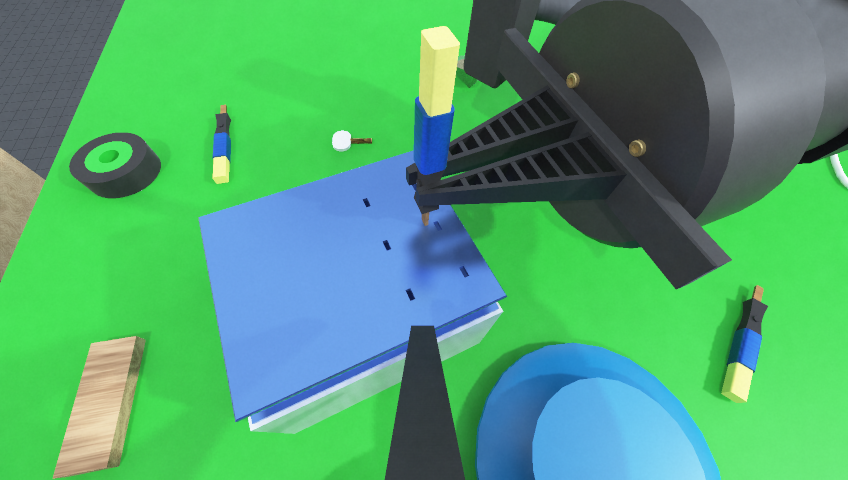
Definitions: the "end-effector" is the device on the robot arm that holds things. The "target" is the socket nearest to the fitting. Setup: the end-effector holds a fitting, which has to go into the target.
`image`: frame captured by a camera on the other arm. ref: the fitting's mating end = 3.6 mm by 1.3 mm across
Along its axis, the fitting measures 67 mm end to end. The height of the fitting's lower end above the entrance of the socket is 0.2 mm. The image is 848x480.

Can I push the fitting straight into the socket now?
Not yet. Roll the fitting 3° counterclockwise, as seen from its top. Move the fitting 0.0049 m right and 0.0006 m towards the camera. Then push it straight in.
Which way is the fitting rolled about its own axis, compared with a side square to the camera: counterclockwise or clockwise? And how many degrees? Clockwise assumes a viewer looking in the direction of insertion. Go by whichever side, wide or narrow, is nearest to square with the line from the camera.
Can't tell exactly from this view: probably between 18° counterclockwise and 46° counterclockwise. A closer look or another angle would help.
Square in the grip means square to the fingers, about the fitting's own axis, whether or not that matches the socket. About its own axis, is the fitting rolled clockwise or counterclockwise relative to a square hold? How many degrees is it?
Can't tell exactly from this view: probably between 20° clockwise and 9° counterclockwise. A closer look or another angle would help.
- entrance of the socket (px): (437, 225)
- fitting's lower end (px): (424, 222)
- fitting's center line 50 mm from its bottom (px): (434, 109)
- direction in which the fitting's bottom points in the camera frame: [-0.04, 0.50, 0.86]
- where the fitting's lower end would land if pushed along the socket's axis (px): (424, 223)
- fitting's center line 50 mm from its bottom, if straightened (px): (434, 109)
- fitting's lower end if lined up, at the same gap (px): (437, 225)
